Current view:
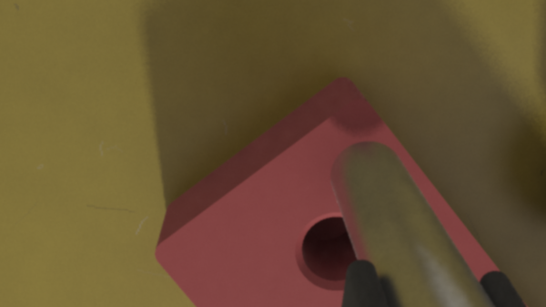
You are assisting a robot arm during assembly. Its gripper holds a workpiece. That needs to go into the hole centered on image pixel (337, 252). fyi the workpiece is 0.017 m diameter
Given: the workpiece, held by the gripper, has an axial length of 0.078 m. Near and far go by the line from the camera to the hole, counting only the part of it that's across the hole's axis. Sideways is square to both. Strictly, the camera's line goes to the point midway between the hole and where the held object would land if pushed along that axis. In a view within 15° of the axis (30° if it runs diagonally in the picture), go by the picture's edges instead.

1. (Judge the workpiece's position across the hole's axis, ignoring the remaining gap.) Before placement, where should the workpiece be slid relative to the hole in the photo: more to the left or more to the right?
It should be slid more to the left.

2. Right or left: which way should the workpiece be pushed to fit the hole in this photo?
It should be pushed to the left.

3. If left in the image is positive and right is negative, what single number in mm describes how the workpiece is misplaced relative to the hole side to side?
-13 mm

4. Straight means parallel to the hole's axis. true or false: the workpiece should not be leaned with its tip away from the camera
false

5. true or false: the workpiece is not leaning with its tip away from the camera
true

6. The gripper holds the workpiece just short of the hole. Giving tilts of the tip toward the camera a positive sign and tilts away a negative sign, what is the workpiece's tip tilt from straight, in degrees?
+4°

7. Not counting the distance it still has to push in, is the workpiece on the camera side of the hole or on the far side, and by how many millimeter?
On the camera side, 19 mm.

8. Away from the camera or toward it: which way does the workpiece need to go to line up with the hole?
away

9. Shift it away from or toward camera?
Away
